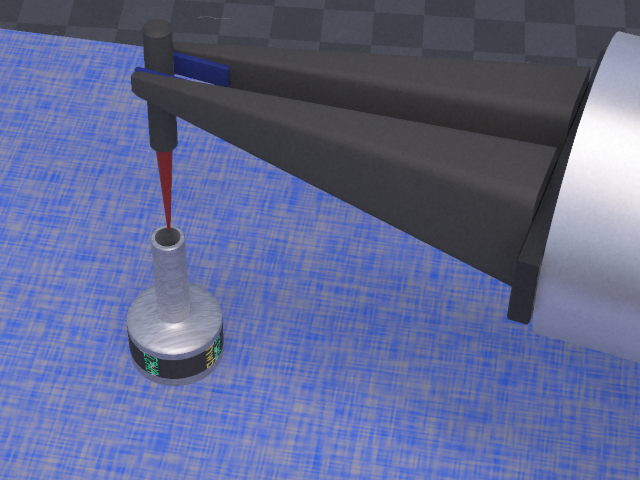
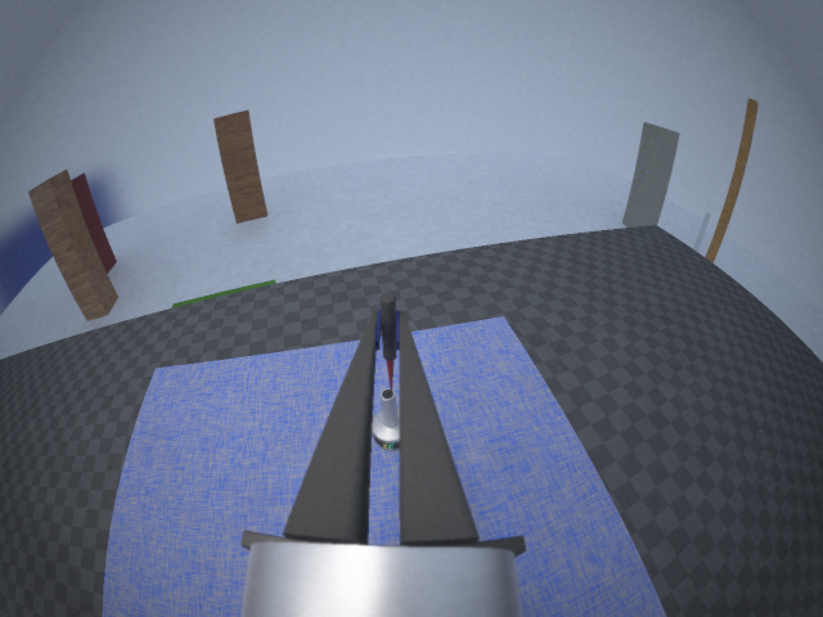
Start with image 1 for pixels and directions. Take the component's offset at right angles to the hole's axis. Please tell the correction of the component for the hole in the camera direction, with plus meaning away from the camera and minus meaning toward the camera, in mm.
-2.6 mm
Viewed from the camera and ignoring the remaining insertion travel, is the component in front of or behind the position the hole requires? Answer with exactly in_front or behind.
behind
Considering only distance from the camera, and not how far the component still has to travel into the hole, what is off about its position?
It is too far from the camera
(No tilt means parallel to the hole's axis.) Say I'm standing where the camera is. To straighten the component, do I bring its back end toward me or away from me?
Toward
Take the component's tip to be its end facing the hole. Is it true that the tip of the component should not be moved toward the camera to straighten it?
Yes
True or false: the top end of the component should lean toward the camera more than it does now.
True
